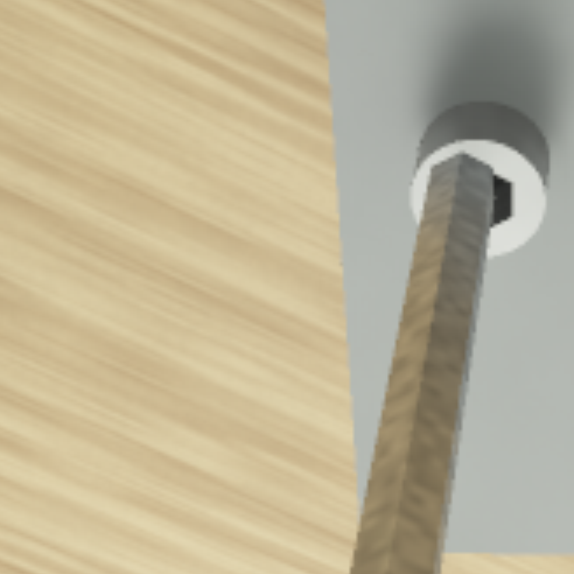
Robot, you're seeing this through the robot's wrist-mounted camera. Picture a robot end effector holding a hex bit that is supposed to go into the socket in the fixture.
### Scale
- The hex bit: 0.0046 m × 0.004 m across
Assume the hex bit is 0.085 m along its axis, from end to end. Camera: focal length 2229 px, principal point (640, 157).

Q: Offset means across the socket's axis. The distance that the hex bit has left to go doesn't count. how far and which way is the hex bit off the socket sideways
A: 1.1 mm left

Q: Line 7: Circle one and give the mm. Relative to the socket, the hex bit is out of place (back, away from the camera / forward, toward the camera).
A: Forward, toward the camera, 3.7 mm

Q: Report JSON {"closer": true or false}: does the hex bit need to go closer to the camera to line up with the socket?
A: {"closer": false}

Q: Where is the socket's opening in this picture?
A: (478, 199)

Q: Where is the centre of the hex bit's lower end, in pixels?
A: (463, 181)

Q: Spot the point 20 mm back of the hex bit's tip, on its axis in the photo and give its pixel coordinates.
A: (433, 352)

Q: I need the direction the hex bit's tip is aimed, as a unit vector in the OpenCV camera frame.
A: [0.01, -0.47, 0.88]

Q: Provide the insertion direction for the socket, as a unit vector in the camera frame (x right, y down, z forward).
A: [0.01, -0.48, 0.88]

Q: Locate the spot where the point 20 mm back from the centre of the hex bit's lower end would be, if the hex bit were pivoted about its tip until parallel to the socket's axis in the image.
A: (434, 355)

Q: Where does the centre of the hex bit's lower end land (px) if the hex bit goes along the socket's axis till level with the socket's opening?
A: (468, 148)
